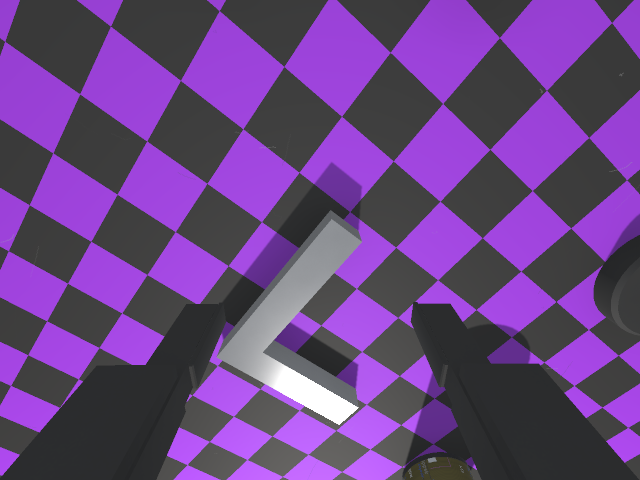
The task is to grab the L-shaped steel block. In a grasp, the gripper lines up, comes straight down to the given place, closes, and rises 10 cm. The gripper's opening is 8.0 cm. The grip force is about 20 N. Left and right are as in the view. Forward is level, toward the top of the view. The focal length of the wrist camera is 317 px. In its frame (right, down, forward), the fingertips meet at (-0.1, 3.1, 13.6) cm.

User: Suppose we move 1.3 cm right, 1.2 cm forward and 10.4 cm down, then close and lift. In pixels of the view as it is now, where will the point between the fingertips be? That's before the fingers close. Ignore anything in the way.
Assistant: (337, 212)

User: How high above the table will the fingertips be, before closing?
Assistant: 0.7 cm

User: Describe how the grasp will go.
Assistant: It slips out as the fingers close.

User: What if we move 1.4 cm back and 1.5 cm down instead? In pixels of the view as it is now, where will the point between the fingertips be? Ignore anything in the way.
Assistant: (318, 318)

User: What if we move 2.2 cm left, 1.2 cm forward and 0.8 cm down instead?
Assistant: (268, 277)

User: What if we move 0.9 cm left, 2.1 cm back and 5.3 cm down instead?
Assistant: (304, 289)

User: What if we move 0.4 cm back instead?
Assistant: (318, 319)
